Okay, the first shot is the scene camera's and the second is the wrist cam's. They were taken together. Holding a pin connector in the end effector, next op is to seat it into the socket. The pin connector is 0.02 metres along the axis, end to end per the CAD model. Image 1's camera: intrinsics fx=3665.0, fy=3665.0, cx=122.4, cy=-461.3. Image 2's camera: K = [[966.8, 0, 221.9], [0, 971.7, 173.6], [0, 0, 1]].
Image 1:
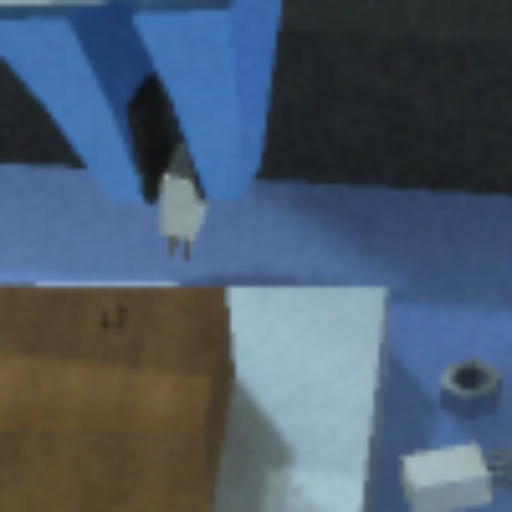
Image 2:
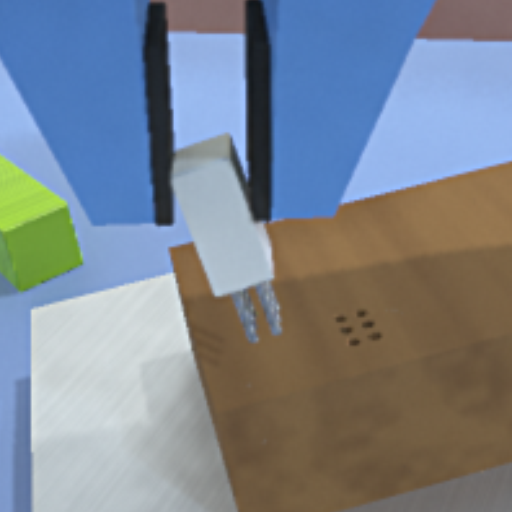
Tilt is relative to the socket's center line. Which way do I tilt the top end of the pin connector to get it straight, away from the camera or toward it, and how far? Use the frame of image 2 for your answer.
Toward the camera, 6 degrees

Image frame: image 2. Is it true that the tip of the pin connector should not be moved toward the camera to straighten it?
Yes

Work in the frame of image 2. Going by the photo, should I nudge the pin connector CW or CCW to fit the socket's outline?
Nudge it 10° CCW.

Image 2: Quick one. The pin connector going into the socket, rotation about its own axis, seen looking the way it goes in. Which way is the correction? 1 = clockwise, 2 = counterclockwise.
2

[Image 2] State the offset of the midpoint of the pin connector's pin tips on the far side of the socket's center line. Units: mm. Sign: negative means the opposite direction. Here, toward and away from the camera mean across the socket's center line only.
-9.7

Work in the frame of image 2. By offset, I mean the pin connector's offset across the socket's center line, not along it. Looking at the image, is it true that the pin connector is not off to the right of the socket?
Yes

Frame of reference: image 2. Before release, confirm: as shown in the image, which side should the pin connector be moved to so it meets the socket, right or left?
Right

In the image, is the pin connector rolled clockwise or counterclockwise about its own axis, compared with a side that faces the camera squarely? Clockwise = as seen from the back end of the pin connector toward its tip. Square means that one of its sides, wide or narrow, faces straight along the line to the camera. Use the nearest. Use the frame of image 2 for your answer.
clockwise

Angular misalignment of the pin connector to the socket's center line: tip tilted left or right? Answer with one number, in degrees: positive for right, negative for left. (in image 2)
9

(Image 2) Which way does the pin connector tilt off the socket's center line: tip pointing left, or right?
right

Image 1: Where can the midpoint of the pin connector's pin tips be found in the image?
(182, 248)

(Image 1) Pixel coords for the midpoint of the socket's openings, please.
(114, 316)

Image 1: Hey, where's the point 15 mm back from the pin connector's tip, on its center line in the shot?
(186, 183)

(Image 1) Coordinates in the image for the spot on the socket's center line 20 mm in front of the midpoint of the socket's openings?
(103, 219)

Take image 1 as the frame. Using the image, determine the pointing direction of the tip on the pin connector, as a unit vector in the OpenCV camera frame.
[-0.03, 0.83, 0.55]

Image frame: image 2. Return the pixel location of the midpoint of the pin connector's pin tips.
(265, 325)

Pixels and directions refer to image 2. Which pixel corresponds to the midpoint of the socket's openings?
(357, 326)

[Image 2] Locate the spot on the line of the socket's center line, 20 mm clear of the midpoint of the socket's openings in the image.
(334, 172)

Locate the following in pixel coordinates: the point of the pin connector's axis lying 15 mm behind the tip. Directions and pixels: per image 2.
(216, 197)

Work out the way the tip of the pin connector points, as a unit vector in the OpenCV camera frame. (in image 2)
[0.33, 0.89, 0.30]

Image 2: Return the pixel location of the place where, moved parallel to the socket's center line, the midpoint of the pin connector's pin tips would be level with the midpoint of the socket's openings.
(277, 391)

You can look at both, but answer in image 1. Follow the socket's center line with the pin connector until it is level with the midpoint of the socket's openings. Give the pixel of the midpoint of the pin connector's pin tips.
(186, 289)
